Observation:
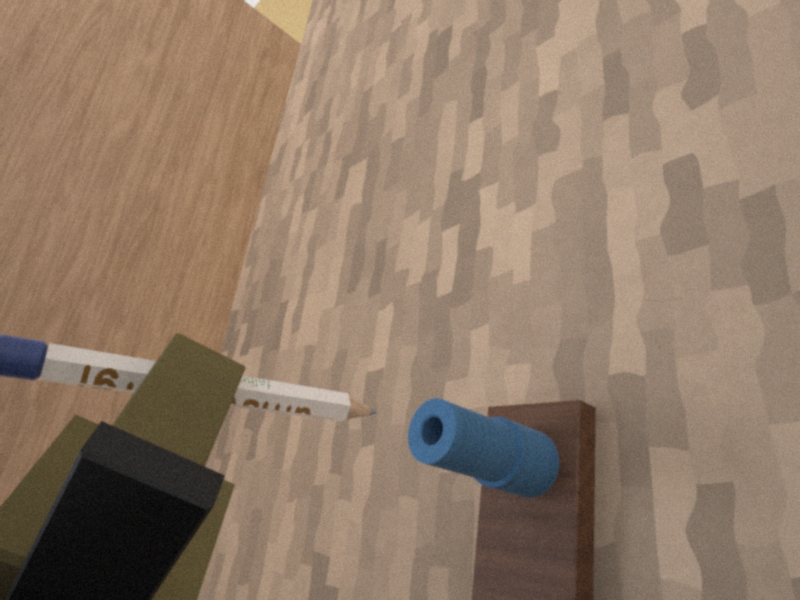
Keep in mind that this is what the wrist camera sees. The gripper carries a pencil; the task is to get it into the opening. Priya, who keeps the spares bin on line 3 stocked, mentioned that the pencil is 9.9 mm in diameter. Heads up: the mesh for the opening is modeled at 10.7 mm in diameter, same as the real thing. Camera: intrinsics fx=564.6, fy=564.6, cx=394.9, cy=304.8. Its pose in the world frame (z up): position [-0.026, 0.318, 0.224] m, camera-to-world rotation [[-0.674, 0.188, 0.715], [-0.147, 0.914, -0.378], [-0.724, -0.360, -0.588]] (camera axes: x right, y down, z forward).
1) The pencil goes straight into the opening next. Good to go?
No. Tilt the pencil's tail end 8.2 deg up in the image and 6.0 deg closer to the camera, pivoting on its leading end. Then slide it straight in.
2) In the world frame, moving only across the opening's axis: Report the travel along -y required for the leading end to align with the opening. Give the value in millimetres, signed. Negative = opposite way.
0
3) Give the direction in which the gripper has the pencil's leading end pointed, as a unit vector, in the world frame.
[-0.14, -0.11, -0.98]
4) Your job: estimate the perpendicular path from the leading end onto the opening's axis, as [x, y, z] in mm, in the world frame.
[0.1, -0.1, 0.0]
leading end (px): (376, 412)
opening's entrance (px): (431, 430)
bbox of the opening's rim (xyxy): [420, 416, 441, 444]
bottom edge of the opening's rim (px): (426, 444)
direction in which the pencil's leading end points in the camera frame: [0.82, 0.23, 0.52]
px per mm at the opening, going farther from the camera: 1.9
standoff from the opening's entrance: 27 mm
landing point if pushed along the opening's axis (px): (431, 430)
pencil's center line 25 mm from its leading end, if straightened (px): (316, 392)
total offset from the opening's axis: 0 mm
